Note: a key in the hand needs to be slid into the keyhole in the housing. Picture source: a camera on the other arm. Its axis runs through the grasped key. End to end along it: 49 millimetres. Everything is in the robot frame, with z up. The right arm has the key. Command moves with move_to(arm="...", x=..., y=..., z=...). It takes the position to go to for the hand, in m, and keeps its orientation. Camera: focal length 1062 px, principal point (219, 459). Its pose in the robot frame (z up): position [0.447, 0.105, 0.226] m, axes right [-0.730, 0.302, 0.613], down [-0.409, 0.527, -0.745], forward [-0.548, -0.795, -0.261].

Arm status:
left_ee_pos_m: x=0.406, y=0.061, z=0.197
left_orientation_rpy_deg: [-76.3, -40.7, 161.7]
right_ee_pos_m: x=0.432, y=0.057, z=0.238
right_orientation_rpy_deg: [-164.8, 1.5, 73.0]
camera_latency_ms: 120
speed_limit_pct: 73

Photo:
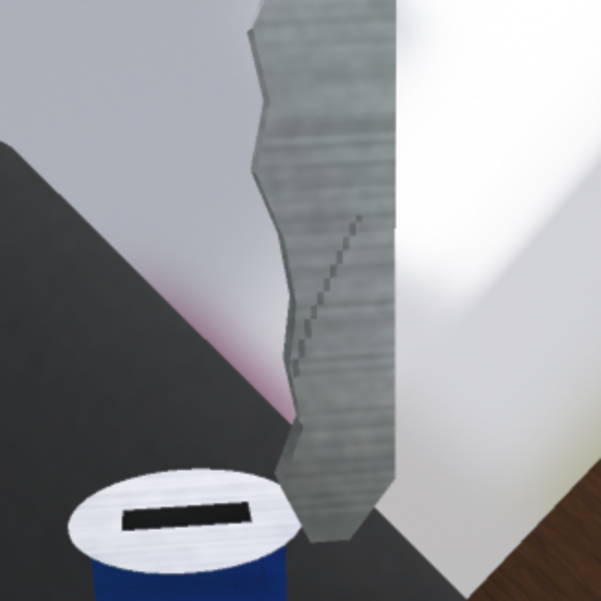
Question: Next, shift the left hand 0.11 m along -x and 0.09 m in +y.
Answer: move_to(arm="left", x=0.296, y=0.151, z=0.197)
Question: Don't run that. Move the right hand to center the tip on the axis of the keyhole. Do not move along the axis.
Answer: move_to(arm="right", x=0.436, y=0.052, z=0.233)
